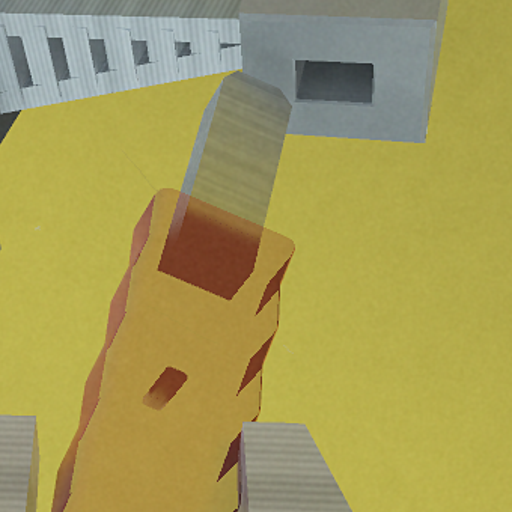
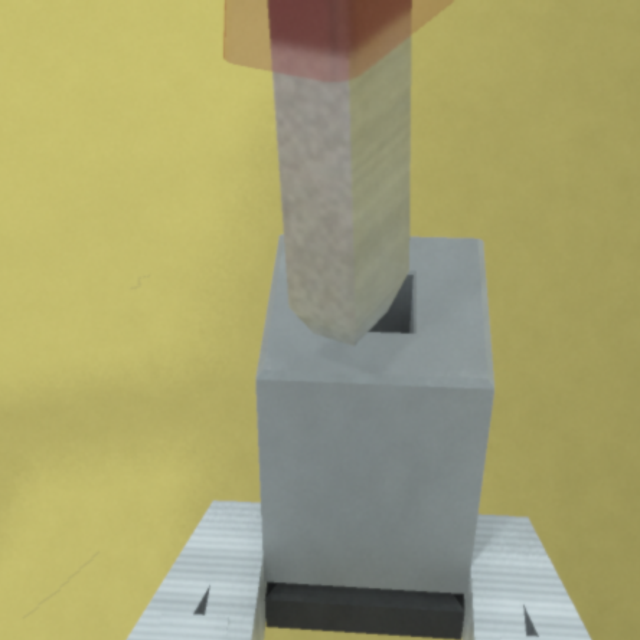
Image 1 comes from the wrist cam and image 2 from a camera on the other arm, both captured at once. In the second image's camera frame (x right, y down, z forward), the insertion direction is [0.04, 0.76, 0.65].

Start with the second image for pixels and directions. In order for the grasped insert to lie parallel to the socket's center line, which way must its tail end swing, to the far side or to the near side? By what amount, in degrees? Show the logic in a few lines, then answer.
If it were straight, the grasped insert would be seen about 54° from end-on
It's seen about 55° from end-on
Its tail end leans 55 - 54 = 1° to the far side, so its leading end points to the near side
Answer: 1° to the near side

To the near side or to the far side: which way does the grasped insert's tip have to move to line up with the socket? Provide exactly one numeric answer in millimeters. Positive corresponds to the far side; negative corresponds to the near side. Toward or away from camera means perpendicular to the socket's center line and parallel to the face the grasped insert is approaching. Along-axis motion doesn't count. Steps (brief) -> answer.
The second image: leading end at (350, 322), socket at (377, 299)
The first image: leading end at (252, 90), socket at (333, 83)
Let g be the gap along the axis, d the offset away from the second image's camera, and s the offset to the right in the second image
s ≈ -1.5 mm
In the second image it looks -1.3 mm out along the axis: 0.82 g + 0.58 d + 0.01 s = -1.3
In the first image it looks -6.1 mm across the axis (right is positive): 0.99 d + 0.16 s = -6.1
Solving: g = 2.6 mm, d = -5.9 mm
Answer: 5.9

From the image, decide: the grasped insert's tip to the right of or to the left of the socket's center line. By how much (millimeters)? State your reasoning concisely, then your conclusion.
Leading end at (350, 322), socket at (377, 299)
Gap along the axis ≈ 2.7 mm
Pushed straight in, it lands at (349, 361)
Its miss has a component of 25.4 px left
Scale that way ≈ 17.43 px/mm
Offset = 25.4 / 17.43 = 1.5 mm
Answer: 1.5 mm left

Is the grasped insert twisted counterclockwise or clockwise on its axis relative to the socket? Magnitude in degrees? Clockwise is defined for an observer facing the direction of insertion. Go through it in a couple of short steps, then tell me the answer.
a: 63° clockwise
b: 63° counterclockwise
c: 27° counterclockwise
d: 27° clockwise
Across its leading end, its midline runs from (330, 316) to (371, 328)
Matched to the socket, that would run from (327, 322) to (374, 321)
So it's rolled about 27° clockwise
Answer: d

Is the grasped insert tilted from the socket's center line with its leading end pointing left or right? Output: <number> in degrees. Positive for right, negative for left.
3

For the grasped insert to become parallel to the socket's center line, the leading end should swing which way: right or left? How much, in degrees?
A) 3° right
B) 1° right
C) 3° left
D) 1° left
C
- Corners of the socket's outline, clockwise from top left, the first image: (294, 61), (373, 65), (371, 104), (295, 100)
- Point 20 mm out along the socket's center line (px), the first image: (290, 275)
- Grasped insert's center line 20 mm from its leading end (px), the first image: (202, 276)
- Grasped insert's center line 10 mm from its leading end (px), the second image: (346, 155)
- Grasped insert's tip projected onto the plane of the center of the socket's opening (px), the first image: (258, 66)
